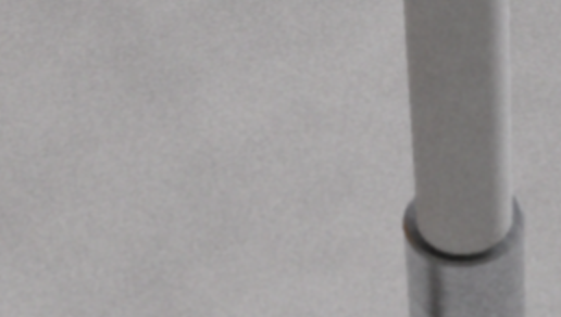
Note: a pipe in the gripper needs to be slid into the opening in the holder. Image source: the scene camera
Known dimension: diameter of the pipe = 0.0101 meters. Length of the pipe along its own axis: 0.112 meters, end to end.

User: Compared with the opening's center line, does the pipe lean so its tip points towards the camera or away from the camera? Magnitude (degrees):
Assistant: 0.0°
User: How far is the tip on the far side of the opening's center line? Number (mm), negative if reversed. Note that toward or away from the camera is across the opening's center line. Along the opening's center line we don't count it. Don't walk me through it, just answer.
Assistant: -2.1
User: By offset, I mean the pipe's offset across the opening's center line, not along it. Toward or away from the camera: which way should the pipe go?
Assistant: Away from the camera
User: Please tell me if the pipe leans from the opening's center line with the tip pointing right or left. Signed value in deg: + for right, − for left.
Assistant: 0.0
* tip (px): [464, 217]
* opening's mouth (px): [463, 217]
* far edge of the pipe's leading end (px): [463, 181]
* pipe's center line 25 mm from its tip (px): [457, 46]
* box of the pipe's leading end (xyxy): [417, 181, 511, 253]
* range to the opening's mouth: 22.1 cm
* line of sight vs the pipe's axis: 41.3°
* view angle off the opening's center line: 41.3°
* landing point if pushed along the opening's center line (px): [465, 232]
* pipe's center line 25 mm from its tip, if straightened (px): [457, 46]
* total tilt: 0.0°
